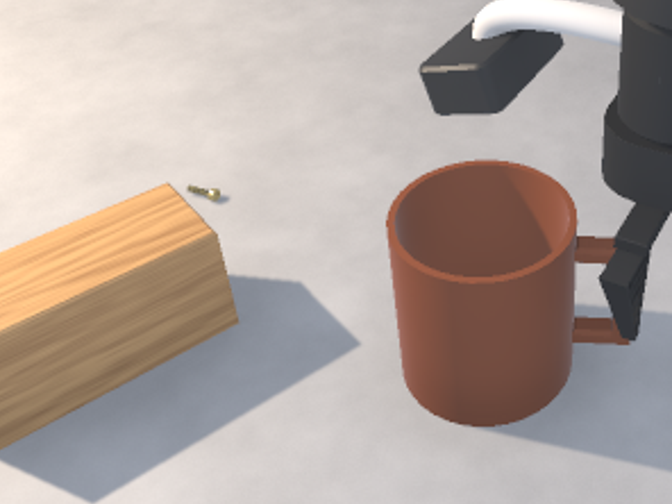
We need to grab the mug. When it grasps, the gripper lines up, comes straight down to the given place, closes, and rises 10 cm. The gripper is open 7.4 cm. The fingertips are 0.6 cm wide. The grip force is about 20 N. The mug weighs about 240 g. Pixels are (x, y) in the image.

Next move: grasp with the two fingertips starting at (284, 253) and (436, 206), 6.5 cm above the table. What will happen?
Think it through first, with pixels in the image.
Way in: a finger hits the mug at (448, 165).
Answer: A finger hits the mug on the way in.
